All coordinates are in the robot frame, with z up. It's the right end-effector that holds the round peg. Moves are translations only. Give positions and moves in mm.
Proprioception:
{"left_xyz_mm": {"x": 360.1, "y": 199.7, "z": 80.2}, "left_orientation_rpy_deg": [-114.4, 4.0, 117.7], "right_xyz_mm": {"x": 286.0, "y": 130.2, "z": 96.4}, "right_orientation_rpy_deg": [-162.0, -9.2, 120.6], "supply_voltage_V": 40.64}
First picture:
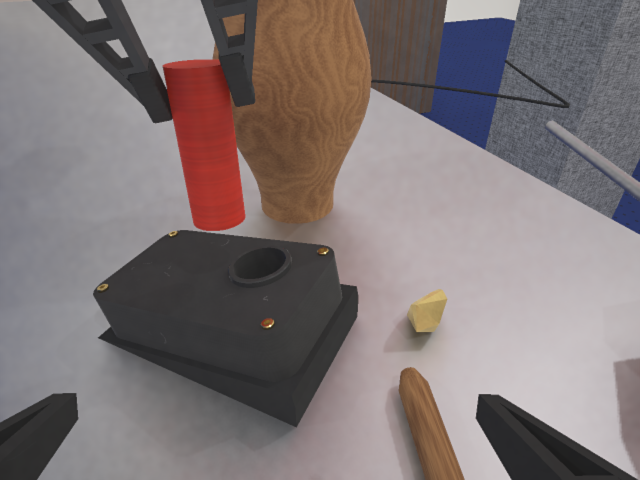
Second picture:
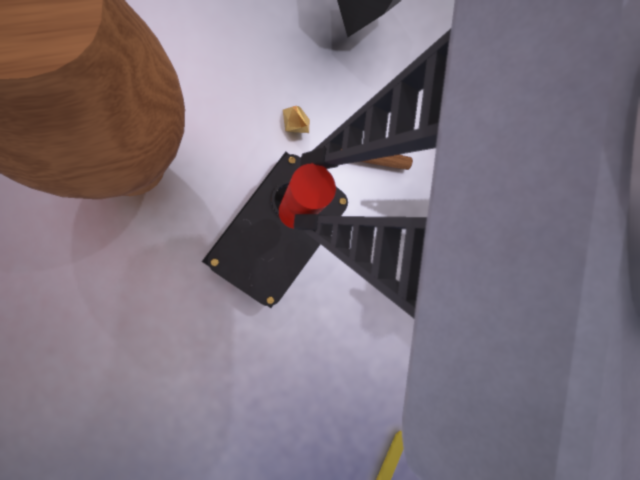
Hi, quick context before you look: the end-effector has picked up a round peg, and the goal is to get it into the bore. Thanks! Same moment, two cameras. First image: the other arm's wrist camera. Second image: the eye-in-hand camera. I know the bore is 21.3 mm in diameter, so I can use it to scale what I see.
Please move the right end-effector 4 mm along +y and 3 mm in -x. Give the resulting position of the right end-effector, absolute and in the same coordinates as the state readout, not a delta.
{"x": 283.0, "y": 134.2, "z": 96.4}
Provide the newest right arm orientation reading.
[-162.0, -9.2, 120.6]
